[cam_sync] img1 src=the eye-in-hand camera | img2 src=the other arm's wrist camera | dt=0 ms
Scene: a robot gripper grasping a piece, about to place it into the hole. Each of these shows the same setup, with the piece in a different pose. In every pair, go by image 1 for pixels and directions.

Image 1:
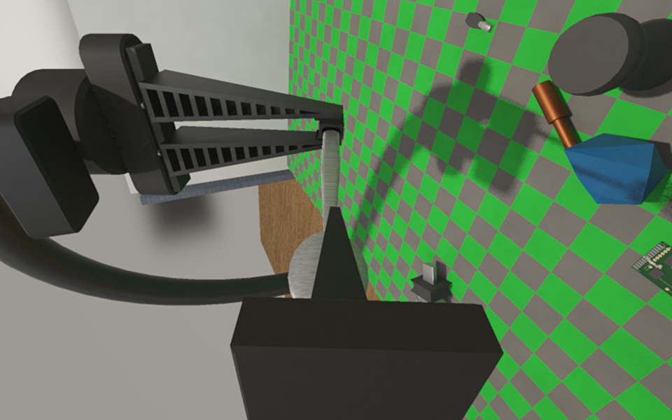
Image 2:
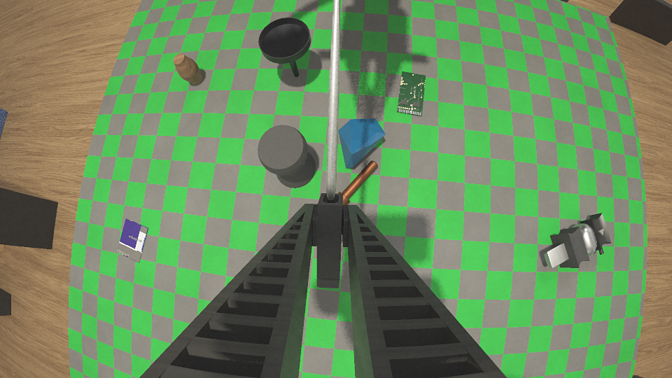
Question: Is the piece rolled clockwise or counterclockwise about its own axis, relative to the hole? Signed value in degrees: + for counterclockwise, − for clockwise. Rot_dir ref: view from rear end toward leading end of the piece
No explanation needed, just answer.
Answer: 0

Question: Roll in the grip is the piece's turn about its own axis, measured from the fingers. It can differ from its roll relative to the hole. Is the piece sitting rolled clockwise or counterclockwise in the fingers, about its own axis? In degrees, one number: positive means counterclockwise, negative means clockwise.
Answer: 0

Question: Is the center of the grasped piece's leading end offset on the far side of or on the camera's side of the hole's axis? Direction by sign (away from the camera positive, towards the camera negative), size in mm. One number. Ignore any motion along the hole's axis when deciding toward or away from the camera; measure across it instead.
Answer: 0.0

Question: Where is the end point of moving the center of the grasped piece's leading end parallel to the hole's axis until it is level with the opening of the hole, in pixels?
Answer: (331, 131)

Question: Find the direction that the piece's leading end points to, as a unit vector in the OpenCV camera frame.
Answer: [0.00, -0.57, 0.82]

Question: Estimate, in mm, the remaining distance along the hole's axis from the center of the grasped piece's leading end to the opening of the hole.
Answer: 0.2 mm

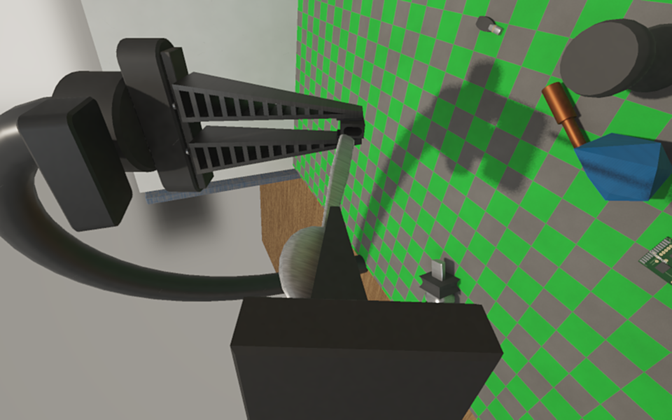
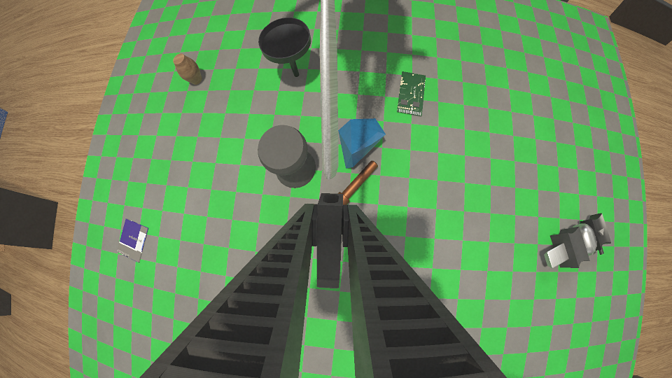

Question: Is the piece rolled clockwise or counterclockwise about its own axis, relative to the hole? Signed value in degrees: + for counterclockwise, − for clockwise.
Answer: -21

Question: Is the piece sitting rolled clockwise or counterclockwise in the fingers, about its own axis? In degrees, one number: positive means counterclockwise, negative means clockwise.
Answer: -21

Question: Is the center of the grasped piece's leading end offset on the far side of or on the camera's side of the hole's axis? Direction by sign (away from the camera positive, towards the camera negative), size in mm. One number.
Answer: -0.8

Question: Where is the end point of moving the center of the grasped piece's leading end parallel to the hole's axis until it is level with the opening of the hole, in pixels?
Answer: (347, 131)

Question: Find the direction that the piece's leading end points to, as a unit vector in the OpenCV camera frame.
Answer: [0.12, -0.52, 0.84]

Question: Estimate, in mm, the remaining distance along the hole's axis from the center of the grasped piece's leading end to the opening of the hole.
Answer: 10.9 mm

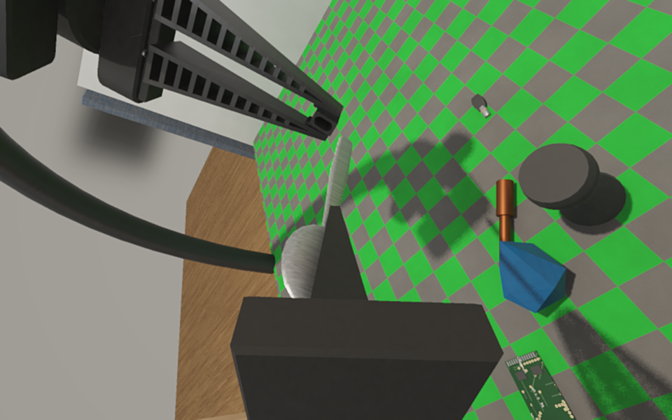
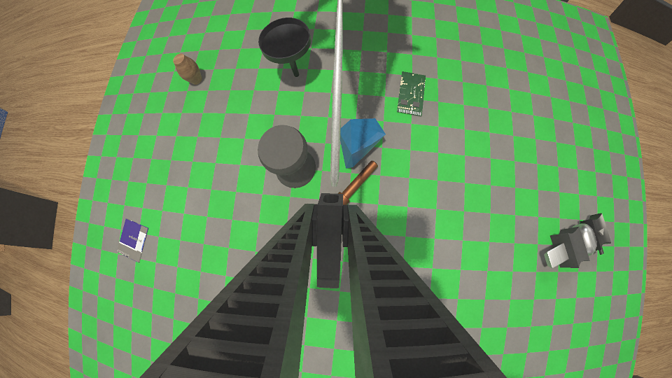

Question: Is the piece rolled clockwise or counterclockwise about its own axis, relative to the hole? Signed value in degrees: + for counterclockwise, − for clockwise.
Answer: 0

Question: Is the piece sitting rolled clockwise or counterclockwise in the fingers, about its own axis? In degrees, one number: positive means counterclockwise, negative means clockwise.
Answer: -27

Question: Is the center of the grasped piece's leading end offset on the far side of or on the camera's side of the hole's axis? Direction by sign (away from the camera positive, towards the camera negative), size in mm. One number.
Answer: 4.9

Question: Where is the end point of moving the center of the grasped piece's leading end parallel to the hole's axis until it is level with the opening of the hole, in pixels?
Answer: (346, 139)

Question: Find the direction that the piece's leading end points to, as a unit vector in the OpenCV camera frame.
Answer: [0.11, -0.51, 0.85]

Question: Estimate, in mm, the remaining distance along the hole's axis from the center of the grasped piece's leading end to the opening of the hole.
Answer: 1.2 mm

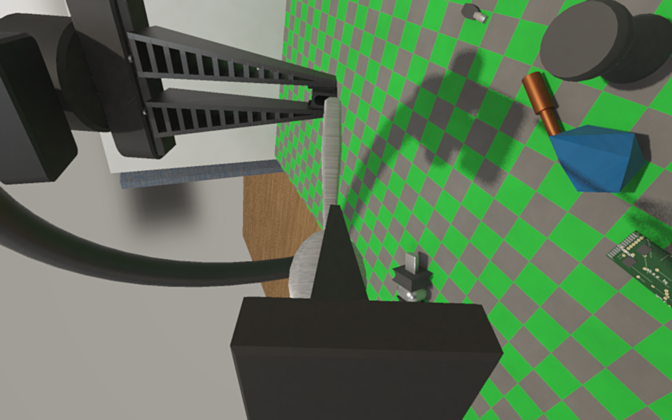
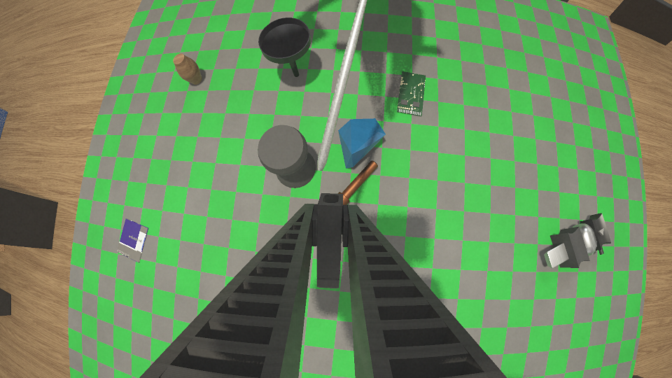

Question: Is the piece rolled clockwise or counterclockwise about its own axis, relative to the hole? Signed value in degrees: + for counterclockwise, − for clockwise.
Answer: 4

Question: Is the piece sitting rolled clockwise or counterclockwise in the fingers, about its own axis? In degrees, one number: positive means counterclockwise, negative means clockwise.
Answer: 0

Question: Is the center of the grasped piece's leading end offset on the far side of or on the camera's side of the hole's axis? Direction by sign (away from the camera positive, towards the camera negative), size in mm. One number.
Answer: -5.1

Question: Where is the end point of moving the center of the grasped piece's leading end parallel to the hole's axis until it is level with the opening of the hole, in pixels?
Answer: (333, 93)

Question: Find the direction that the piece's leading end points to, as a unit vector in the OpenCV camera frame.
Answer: [0.01, -0.73, 0.68]

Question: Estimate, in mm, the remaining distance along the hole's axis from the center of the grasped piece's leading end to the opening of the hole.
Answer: 12.0 mm
